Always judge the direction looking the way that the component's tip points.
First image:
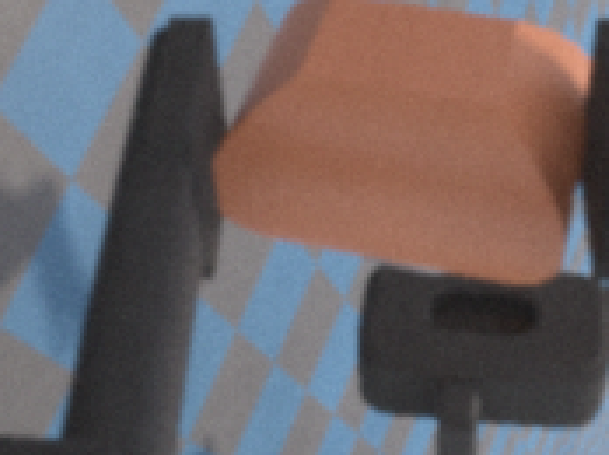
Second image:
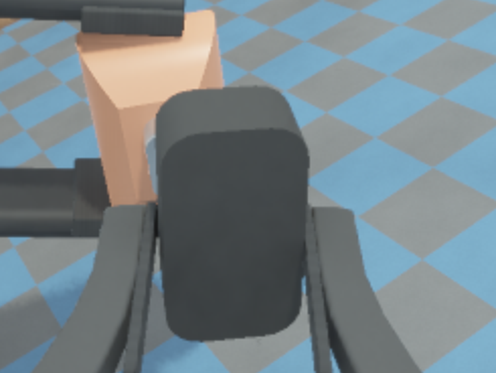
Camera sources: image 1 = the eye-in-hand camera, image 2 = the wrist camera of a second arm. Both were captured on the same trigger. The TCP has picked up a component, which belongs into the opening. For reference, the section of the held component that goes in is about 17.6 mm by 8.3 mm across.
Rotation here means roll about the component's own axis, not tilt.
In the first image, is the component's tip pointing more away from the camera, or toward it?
Away

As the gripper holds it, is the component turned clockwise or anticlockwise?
Clockwise

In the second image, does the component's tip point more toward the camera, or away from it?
Toward
